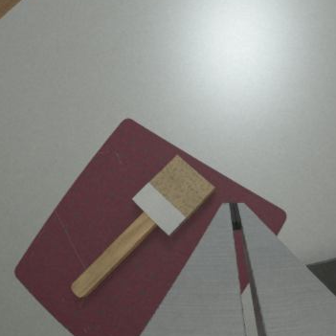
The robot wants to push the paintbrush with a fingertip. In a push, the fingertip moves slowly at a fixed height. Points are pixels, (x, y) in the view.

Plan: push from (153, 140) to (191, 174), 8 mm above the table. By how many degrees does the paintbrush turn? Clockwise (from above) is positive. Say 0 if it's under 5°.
15
